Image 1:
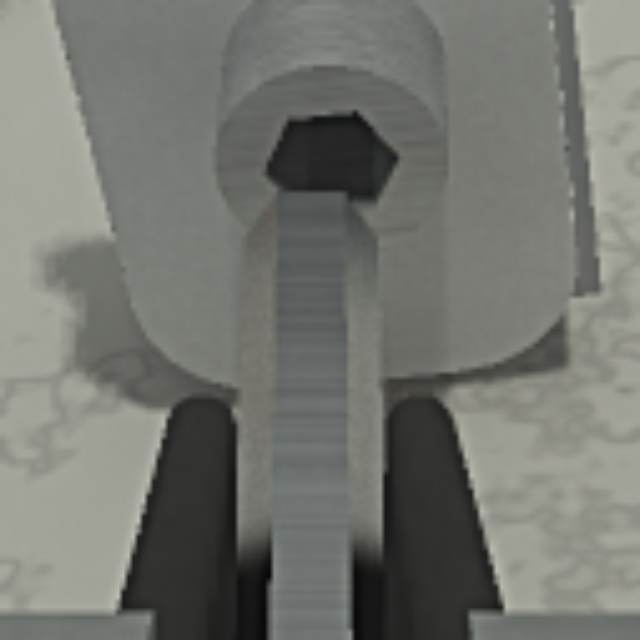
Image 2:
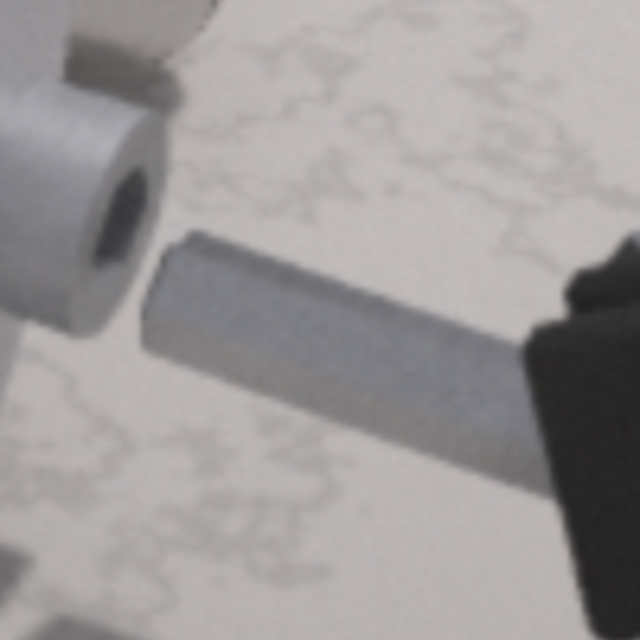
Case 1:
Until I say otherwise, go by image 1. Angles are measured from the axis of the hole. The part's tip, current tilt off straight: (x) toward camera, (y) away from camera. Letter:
x
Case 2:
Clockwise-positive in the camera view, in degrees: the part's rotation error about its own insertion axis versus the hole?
9°
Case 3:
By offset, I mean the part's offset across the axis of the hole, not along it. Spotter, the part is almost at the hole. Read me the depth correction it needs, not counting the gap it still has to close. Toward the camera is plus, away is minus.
+2.5 mm
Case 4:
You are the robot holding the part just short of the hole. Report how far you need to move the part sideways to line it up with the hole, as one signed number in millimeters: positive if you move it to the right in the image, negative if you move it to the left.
+1.2 mm
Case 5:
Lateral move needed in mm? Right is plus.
1.2 mm
